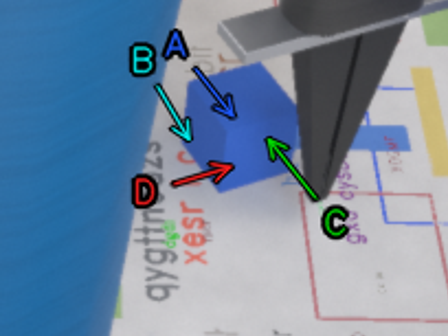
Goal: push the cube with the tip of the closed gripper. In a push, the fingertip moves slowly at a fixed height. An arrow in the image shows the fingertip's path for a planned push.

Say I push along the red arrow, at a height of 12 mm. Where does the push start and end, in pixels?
From (174, 184) to (230, 167)

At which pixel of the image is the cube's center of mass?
(239, 127)

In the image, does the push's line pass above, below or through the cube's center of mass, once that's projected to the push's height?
Below it

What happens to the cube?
It slides, and turns counterclockwise by about 20° (seen from above).
